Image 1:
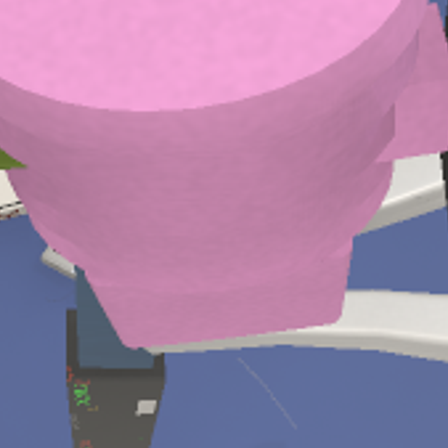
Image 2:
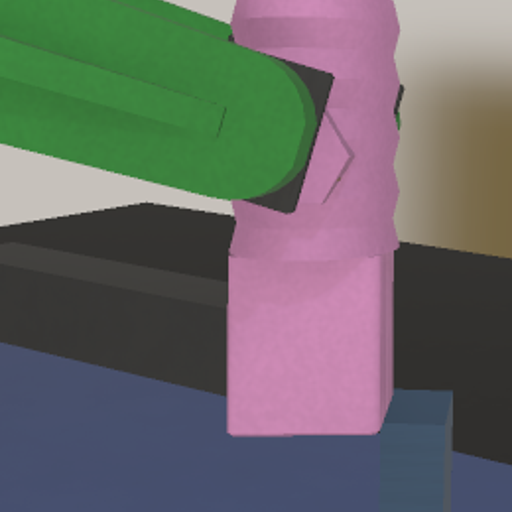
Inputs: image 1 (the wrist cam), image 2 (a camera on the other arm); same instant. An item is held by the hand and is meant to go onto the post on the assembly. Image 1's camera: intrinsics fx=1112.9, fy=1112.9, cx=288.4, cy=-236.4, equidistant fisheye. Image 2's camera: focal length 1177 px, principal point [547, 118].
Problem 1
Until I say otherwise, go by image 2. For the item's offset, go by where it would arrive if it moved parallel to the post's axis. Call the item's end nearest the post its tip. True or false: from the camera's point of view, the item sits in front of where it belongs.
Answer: True
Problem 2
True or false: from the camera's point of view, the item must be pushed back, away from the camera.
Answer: True
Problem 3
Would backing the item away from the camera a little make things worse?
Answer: No
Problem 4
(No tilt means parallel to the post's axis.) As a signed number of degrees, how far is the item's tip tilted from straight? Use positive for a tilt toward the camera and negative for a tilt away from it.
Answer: +9°
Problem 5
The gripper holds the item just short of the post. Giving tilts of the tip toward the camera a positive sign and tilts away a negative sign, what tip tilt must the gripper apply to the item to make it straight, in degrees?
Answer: -9°
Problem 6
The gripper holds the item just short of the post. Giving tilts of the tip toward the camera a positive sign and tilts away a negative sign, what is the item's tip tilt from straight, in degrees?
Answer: +9°
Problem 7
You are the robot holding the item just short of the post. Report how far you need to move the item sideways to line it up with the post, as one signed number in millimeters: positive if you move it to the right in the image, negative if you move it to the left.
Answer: +12.1 mm
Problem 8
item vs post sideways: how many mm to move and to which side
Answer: 12.1 mm, right
